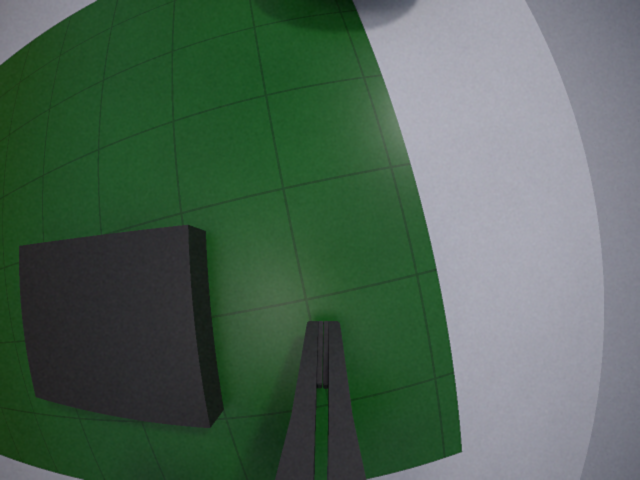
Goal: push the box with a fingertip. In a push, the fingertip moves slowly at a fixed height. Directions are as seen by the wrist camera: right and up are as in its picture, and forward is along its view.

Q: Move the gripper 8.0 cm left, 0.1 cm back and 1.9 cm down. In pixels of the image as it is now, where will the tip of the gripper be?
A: (155, 353)

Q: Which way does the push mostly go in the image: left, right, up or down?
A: left

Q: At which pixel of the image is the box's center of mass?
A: (102, 326)

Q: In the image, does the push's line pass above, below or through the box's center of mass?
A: Below it

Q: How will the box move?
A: It slides, and turns clockwise by about 15° (seen from above).
